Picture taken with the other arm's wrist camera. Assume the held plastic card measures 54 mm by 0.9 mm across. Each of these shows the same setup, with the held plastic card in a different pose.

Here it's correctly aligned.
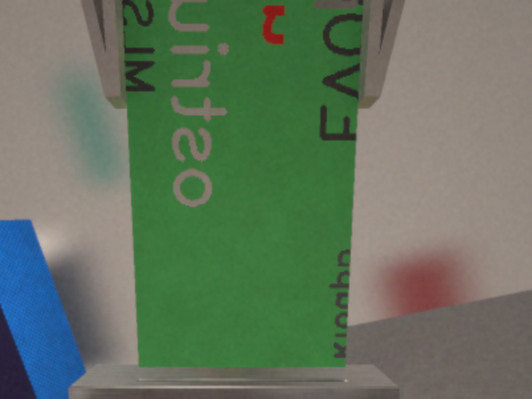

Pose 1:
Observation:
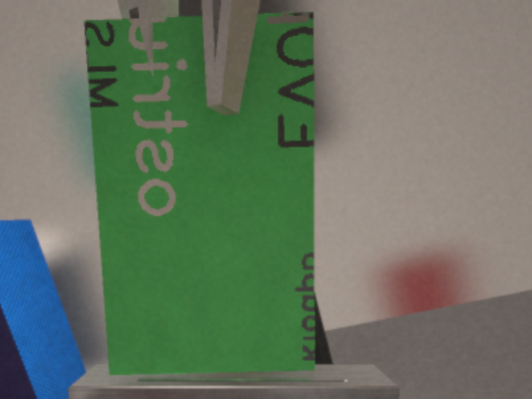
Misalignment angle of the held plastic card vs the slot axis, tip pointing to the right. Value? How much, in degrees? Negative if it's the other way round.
1.5
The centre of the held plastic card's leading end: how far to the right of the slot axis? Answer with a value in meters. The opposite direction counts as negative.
-0.008
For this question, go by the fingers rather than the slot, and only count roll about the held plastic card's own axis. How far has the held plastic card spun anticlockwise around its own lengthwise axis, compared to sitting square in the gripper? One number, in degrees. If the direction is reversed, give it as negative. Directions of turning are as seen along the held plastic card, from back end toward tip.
28.7
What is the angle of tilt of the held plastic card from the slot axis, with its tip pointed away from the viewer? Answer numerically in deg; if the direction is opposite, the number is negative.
-2.8
